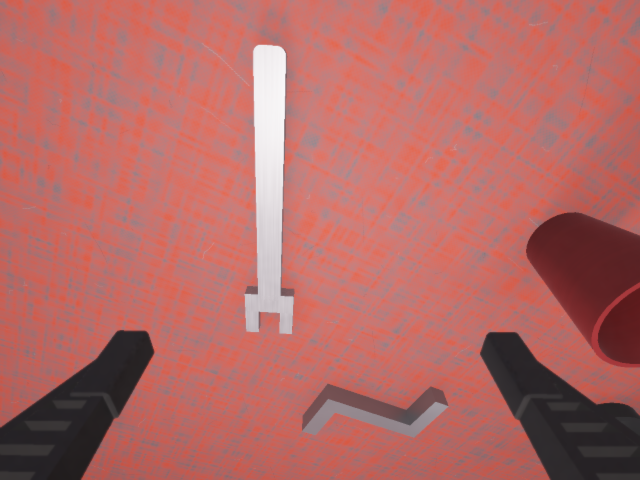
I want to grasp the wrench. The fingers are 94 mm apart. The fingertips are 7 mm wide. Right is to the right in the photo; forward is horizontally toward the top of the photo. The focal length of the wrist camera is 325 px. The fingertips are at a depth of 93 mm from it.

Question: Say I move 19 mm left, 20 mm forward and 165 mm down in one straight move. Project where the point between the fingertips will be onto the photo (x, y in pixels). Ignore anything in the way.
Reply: [291, 142]

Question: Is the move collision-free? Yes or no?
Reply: Yes

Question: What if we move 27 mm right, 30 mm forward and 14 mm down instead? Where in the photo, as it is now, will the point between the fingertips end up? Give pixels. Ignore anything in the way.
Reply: [416, 227]

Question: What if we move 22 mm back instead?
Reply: [317, 391]
